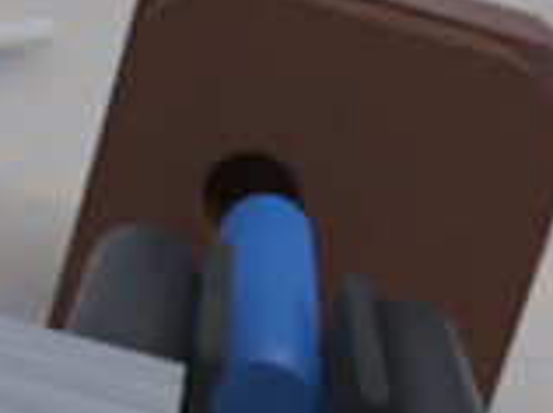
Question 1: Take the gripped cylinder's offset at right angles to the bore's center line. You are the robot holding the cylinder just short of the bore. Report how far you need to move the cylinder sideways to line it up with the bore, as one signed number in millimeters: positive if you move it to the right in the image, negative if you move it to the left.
-1.7 mm
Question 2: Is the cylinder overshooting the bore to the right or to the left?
right
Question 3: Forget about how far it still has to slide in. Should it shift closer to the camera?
Yes
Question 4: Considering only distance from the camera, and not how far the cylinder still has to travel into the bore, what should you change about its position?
Move it closer to the camera
